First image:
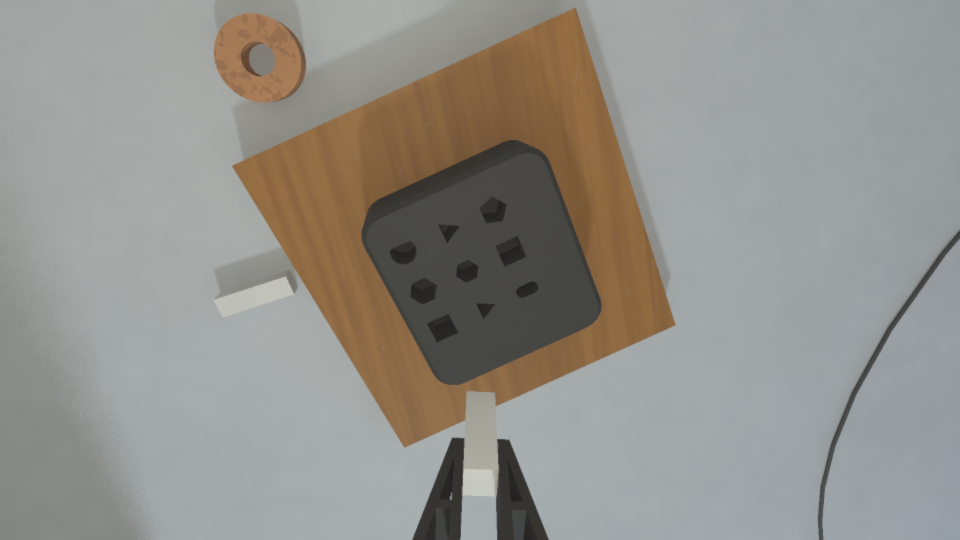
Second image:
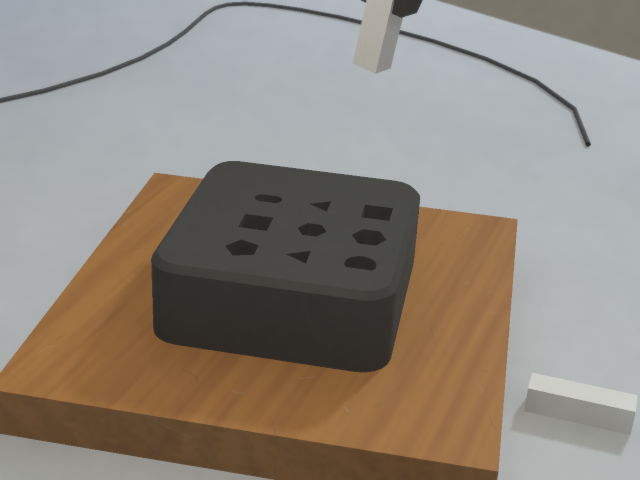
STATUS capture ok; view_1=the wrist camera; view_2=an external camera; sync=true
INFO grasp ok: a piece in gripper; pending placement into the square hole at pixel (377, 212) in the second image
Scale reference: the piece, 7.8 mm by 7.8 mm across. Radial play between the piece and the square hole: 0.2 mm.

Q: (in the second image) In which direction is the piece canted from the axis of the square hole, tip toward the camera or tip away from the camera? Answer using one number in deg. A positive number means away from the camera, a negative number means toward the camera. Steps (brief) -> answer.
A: Tip at [371, 65]
10 mm back along its center line: [379, 32]
If it were straight, that would be at [374, 31]
The difference has a component of 0.3 px toward the camera
At about 1.15 px/mm, that's 0.3 / 1.15 = 0.3 mm
Its rear end leans asin(0.3 / 10) = 2° that way, so its tip points away from the camera
So: 2

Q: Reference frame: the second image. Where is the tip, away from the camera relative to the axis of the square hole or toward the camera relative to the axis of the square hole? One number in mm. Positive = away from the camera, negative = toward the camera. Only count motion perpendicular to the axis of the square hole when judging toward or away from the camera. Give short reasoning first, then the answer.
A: The second image: tip at [371, 65], square hole at [377, 212]
The first image: tip at [480, 403], square hole at [442, 328]
Let g be the gap along the axis, d the offset away from the second image's camera, and s the offset to the right in the second image
s ≈ -4.7 mm
In the second image it looks 40.4 mm out along the axis: 0.89 g + 0.46 d = 40.4
In the first image it looks 22.1 mm out along the axis: 0.44 g + 0.83 d + 0.35 s = 22.1
Solving: g = 42.2 mm, d = 6.3 mm
So: 6.3

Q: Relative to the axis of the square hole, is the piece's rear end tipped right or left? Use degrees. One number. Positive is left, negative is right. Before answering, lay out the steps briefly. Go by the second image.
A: Tip at [371, 65]
10 mm back along its center line: [379, 32]
If it were straight, that would be at [374, 31]
The difference has a component of 5.4 px right
At about 3.68 px/mm, that's 5.4 / 3.68 = 1.5 mm
Its rear end leans asin(1.5 / 10) = 9° that way, so its tip points left
So: -9

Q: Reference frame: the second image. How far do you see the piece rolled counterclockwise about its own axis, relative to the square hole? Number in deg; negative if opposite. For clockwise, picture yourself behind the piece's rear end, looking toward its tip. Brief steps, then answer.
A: Across its tip, its midline runs from [360, 60] to [383, 71]
Matched to the square hole, that would run from [358, 62] to [385, 69]
So it's rolled about 25° clockwise
So: -25

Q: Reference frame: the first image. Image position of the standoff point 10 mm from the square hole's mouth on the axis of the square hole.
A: [444, 341]

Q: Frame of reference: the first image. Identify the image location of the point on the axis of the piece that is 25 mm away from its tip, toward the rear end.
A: [480, 471]

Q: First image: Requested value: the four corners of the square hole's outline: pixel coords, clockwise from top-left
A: [426, 323], [448, 313], [458, 332], [436, 342]

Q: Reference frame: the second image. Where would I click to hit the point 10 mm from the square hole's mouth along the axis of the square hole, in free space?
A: [379, 181]

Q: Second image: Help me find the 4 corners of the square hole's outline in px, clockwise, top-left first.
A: [365, 204], [393, 208], [389, 220], [360, 217]

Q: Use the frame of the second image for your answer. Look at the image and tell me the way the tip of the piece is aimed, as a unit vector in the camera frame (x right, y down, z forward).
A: [-0.19, 0.85, 0.50]

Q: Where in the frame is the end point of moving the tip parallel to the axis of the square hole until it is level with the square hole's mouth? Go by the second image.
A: [361, 201]

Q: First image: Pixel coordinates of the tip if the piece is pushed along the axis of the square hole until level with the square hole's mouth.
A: [463, 335]

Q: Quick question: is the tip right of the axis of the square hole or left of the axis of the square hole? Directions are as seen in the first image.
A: right

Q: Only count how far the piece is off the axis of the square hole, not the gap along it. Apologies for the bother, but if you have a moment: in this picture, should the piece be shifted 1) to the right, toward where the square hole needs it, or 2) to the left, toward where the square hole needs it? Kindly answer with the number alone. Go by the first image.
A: 2
